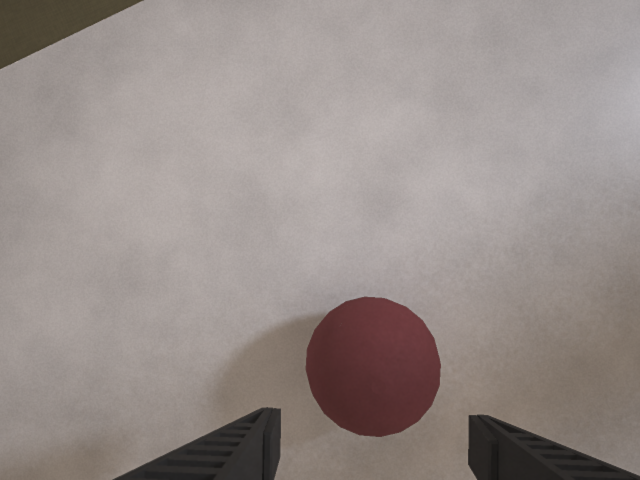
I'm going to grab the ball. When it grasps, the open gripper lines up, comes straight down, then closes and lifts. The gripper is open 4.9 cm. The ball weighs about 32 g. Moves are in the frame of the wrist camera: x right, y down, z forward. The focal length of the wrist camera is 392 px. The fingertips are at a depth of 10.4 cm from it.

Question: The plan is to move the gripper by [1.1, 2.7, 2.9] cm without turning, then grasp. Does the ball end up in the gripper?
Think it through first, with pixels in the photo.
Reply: Open fingertips: [321, 469] and [467, 475]
Their height above the table: 2.9 cm
Way in: clear.
Between the pads: nothing. They close 0.6 cm to the side of it.
Answer: No.
